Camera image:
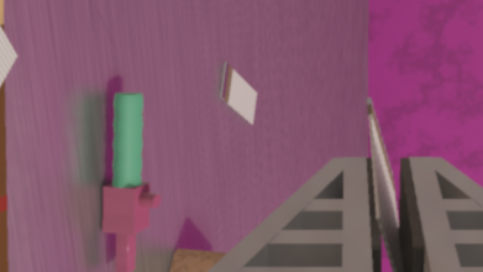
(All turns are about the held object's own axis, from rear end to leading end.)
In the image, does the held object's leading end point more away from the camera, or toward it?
away

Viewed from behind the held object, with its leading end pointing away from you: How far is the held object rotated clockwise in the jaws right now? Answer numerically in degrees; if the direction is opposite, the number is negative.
-15.9

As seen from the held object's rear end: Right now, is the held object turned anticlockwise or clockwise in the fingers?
anticlockwise

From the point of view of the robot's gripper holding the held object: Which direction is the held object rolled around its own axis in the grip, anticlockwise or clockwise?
anticlockwise

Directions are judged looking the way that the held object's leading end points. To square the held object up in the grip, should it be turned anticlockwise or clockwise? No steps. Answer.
clockwise
